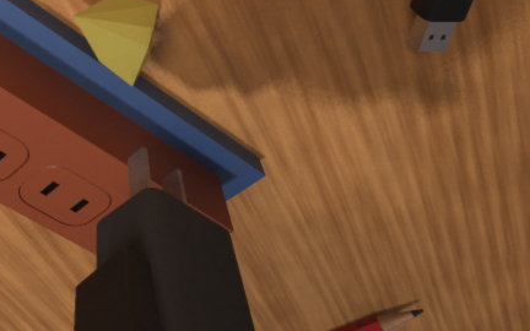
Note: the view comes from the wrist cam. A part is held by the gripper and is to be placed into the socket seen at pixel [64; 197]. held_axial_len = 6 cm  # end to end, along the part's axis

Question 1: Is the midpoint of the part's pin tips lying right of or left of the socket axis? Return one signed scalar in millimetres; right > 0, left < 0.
27.1

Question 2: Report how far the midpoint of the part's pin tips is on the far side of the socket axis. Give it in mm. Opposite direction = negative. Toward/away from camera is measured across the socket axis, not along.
-31.1

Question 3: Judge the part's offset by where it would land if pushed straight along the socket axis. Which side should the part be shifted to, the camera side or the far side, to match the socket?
The far side, 31.1 mm.
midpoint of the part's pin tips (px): (154, 163)
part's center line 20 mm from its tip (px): (163, 235)
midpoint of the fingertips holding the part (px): (181, 324)

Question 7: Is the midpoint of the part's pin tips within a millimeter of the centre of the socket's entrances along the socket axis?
no
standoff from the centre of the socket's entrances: 11.8 mm
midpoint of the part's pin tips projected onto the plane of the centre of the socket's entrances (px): (149, 130)
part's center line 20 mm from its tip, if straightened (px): (163, 235)
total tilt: 0 degrees
